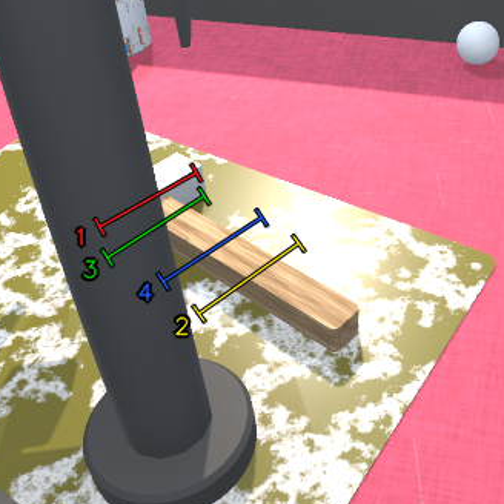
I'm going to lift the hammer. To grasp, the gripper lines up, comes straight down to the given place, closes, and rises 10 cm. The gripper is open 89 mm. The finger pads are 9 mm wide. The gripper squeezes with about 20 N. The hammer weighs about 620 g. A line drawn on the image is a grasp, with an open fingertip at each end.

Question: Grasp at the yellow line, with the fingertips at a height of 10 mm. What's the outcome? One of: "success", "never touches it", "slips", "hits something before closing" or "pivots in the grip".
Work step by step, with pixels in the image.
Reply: Open fingertips: (198, 313) and (298, 243)
Way in: clear.
The fingers overlap it by 11 mm from their tips.
Width at the pads: 25 mm
Once gripped, the pads press on it head-on.
Weight: about 620 g
Center of mass: (155, 207), 108 mm horizontally from the middle of where it's gripped
That's more twist than the pads can resist.
Answer: pivots in the grip
